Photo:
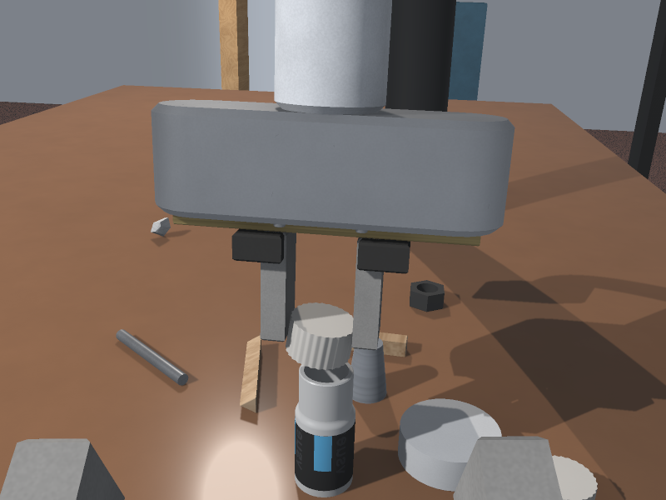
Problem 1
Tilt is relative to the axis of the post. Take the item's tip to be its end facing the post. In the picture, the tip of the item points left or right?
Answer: left

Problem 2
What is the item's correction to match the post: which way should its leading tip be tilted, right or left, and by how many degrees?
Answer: Right, 8.7 degrees

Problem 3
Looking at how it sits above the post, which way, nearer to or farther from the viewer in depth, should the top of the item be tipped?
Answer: Away from the viewer

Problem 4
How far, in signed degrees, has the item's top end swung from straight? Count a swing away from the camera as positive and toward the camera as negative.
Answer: -2.1°

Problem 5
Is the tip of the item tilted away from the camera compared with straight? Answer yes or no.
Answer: yes

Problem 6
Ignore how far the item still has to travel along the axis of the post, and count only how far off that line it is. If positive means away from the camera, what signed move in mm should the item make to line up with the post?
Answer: -2.7 mm

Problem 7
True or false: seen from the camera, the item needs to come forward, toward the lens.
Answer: True

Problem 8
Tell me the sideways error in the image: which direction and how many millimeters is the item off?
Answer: Left, 4.2 mm
